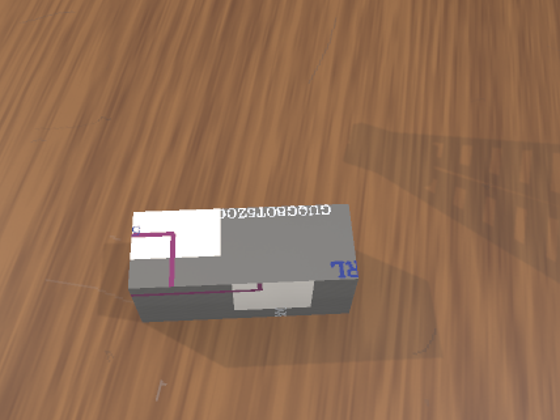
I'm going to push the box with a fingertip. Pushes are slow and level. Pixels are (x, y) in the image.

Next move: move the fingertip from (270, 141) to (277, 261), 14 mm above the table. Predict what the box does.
It slides, and turns clockwise by about 40° (seen from above).

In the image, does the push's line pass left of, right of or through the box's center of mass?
Right of it

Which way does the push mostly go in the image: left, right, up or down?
down
